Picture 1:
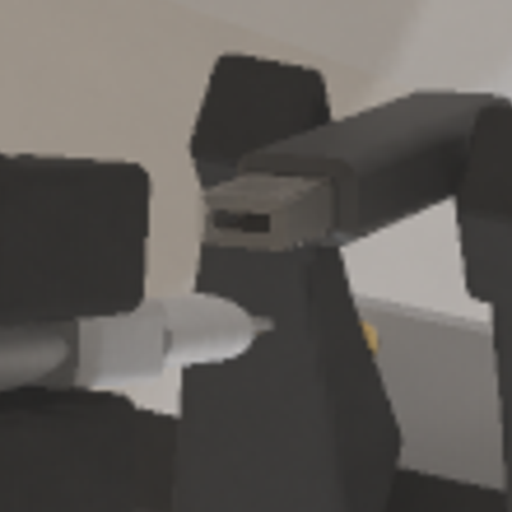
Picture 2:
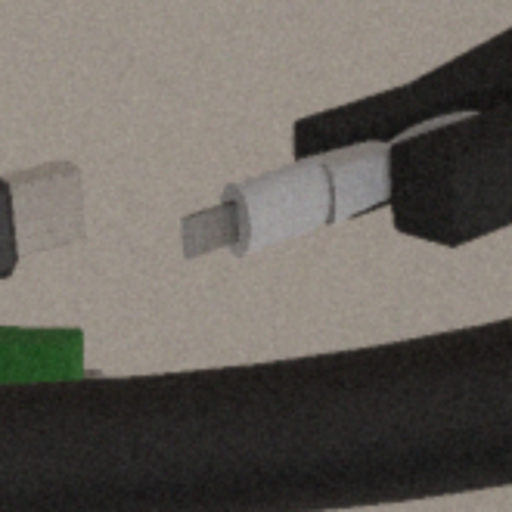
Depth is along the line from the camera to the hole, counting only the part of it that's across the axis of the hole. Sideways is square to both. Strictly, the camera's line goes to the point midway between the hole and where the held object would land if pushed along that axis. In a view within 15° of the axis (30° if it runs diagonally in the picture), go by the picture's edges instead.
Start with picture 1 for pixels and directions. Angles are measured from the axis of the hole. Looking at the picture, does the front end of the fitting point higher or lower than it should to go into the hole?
lower
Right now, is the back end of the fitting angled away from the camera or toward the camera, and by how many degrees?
Toward the camera, 5 degrees
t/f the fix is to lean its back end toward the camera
false
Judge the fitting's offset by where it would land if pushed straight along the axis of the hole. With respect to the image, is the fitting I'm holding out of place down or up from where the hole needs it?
down
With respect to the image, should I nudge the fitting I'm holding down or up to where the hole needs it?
up
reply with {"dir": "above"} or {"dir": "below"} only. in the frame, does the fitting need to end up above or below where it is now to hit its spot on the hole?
{"dir": "above"}
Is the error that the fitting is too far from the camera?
No
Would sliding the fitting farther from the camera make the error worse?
No
